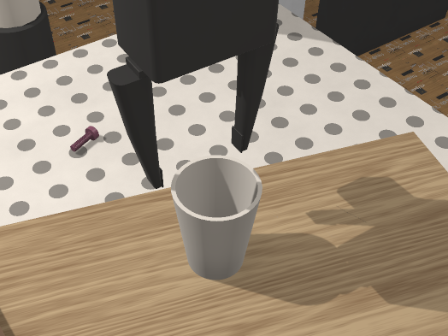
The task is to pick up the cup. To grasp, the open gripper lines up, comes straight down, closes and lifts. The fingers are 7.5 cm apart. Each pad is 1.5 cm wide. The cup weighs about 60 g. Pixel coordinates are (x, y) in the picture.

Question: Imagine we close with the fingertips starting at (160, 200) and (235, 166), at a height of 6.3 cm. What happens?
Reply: It slips out as the fingers close.
